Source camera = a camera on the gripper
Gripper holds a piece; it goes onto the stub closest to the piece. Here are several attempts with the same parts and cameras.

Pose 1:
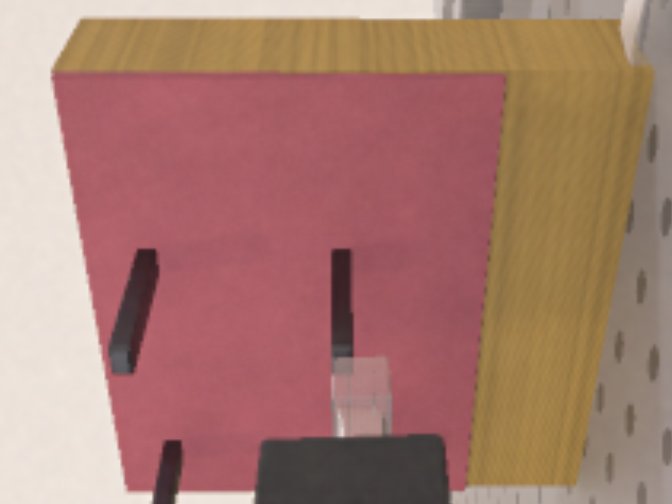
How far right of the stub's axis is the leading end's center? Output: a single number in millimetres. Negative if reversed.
3.4
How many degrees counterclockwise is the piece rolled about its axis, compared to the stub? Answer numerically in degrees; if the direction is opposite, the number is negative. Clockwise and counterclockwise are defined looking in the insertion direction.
2.4
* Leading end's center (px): [361, 386]
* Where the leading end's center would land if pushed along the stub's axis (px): [360, 361]
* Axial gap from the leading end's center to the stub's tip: 7.9 mm

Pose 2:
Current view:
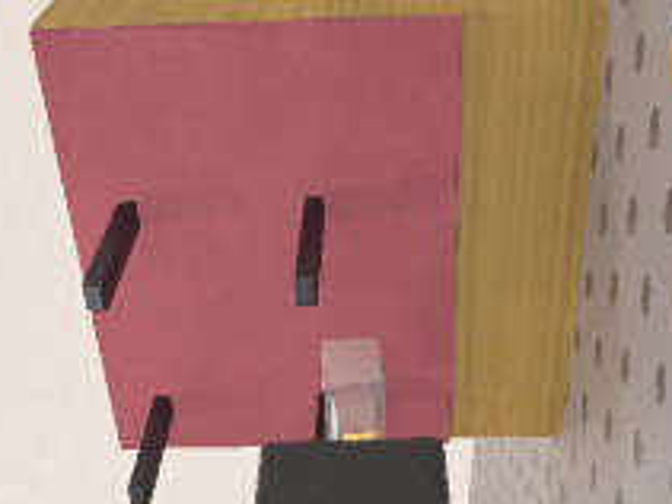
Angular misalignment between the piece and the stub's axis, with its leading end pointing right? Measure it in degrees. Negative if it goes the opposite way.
-3.6
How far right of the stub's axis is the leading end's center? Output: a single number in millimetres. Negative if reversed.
8.9
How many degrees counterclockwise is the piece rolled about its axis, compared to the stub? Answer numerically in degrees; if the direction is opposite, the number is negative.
0.0
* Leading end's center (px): [350, 367]
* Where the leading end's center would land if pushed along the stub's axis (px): [353, 307]
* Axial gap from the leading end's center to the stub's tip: 21.5 mm
